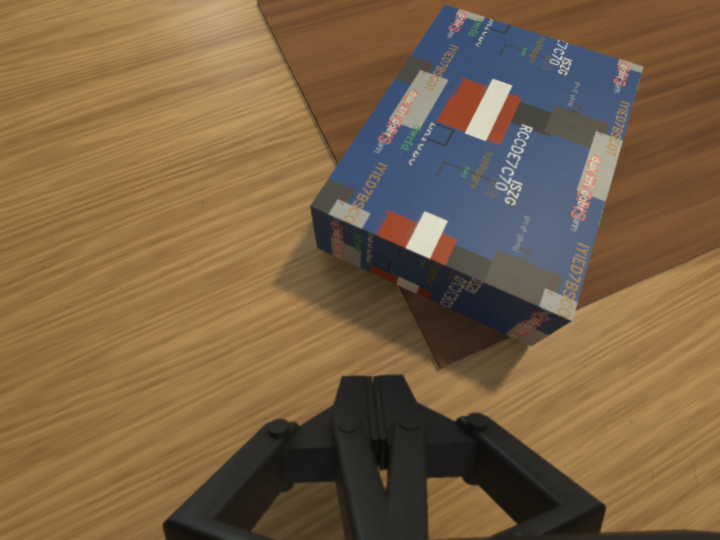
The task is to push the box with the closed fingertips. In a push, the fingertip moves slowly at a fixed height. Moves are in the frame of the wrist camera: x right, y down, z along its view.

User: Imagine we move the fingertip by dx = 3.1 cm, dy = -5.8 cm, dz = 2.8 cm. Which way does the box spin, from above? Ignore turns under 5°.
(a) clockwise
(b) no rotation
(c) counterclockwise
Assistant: b
